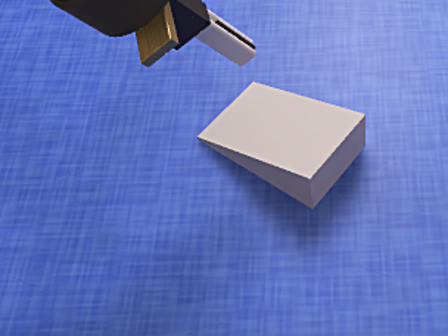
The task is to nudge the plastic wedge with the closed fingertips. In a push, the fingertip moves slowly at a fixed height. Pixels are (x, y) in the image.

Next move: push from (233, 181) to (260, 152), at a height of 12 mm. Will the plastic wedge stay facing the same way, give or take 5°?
No
